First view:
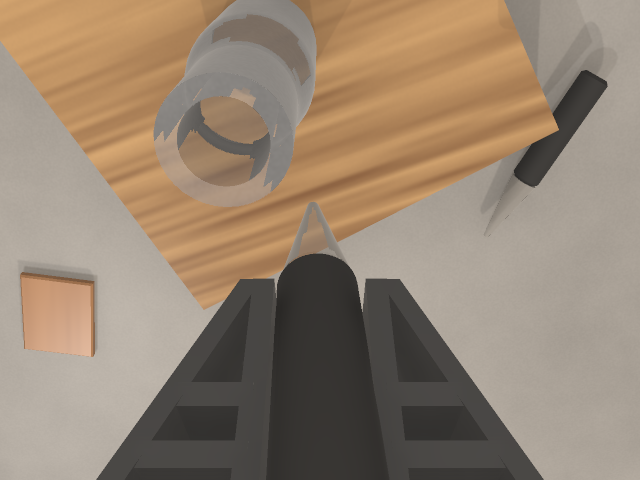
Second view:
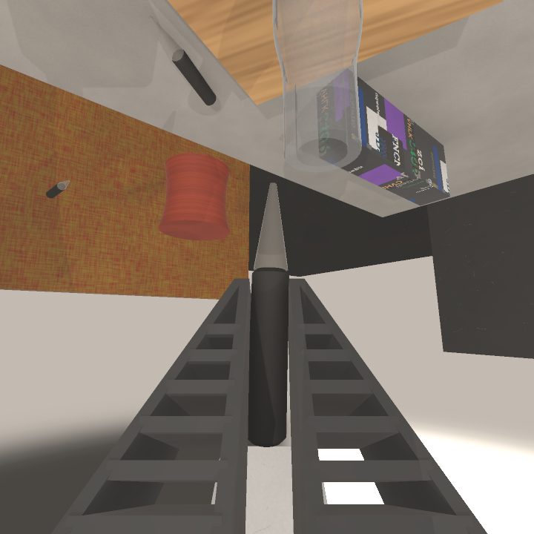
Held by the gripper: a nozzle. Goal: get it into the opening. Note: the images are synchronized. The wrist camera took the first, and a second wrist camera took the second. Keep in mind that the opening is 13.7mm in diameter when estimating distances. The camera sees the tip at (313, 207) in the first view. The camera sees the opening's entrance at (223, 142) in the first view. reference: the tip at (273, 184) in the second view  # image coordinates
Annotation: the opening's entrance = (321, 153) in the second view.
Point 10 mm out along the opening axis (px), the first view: (213, 165)
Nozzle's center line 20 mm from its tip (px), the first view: (316, 280)
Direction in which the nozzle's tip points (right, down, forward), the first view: [-0.03, -0.44, 0.90]
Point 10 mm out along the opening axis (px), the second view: (323, 188)
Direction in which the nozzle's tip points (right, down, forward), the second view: [0.03, -0.98, 0.19]
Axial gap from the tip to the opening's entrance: 11 mm
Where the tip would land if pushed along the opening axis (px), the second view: (273, 141)
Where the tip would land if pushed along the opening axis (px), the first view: (313, 177)

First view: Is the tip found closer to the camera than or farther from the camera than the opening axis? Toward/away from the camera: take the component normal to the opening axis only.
Farther

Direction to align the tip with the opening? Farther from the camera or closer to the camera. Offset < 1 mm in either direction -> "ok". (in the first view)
Closer
